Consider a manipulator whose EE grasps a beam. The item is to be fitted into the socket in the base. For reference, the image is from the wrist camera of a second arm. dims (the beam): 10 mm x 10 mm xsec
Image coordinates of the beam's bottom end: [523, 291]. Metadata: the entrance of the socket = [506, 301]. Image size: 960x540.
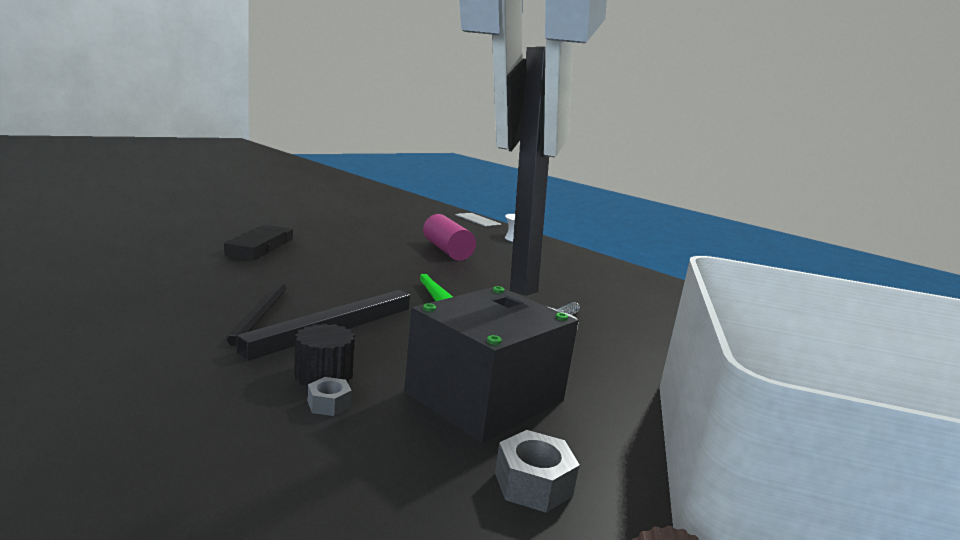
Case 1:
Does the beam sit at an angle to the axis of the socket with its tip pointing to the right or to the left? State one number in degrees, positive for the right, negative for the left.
+4.0
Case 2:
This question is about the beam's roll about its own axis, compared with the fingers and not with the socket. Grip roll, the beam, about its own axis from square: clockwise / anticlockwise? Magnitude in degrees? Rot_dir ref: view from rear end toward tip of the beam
19.4° clockwise
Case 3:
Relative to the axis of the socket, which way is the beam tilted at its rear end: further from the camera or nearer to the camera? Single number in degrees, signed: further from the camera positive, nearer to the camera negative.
+3.0
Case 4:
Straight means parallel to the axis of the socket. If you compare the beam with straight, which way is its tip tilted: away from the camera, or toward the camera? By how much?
Toward the camera, 3.0 degrees
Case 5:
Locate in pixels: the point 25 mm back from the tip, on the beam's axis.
[527, 239]
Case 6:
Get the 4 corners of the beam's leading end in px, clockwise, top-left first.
[509, 290], [522, 287], [538, 291], [525, 295]
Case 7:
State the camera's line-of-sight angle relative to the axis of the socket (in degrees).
69.5
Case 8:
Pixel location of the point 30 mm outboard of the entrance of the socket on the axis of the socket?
[515, 239]
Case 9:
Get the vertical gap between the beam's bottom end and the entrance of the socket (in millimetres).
5.4
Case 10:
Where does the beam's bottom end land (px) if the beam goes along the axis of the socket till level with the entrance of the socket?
[522, 302]
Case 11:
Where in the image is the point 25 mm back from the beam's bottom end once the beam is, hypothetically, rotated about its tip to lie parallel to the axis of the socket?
[531, 240]
